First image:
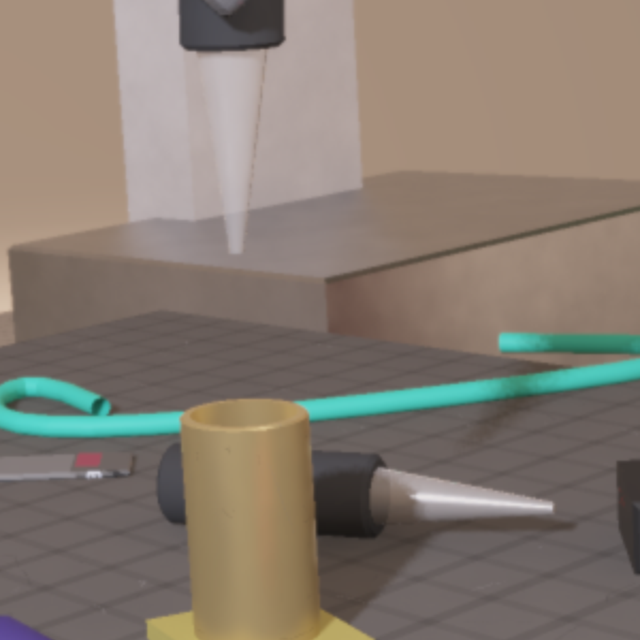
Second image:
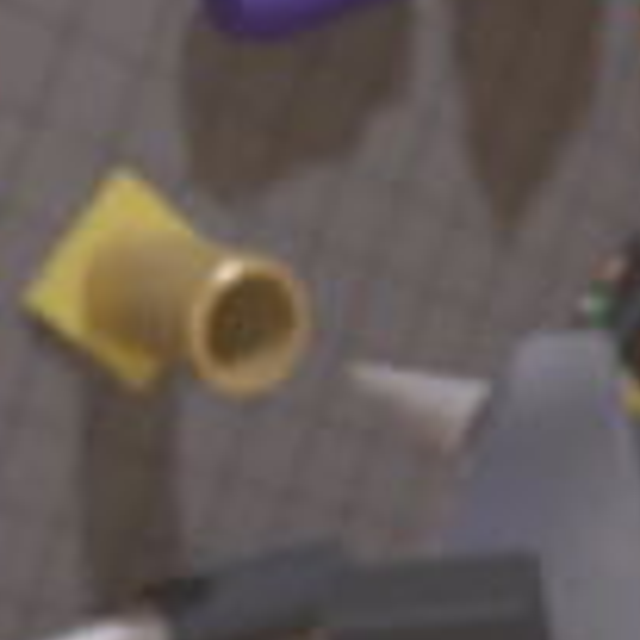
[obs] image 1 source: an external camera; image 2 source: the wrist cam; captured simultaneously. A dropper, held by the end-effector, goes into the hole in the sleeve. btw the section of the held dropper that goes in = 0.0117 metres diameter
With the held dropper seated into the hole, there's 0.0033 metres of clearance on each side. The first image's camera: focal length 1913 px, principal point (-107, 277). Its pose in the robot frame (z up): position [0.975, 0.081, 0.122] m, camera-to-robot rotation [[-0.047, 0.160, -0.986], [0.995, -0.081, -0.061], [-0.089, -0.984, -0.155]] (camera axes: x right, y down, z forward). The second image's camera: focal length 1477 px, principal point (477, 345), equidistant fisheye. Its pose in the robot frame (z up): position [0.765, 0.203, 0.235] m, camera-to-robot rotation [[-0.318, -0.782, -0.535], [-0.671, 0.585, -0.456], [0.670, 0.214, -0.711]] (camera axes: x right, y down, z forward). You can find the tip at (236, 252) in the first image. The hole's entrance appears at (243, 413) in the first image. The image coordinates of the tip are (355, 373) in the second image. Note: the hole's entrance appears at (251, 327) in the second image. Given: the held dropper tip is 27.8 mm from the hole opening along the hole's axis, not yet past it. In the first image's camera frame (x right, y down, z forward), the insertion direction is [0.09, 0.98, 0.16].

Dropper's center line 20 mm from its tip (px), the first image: (234, 134)
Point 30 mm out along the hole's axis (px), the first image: (232, 240)
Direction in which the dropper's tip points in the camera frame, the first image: [0.05, 0.98, 0.18]
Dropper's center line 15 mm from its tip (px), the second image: (417, 398)
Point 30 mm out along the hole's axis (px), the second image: (366, 370)
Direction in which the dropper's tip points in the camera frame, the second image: [-0.64, -0.22, 0.74]
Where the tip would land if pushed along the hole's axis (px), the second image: (250, 334)
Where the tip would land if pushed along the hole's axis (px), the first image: (246, 411)
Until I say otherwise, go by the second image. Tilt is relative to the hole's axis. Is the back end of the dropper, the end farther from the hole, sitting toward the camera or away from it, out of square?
Toward the camera
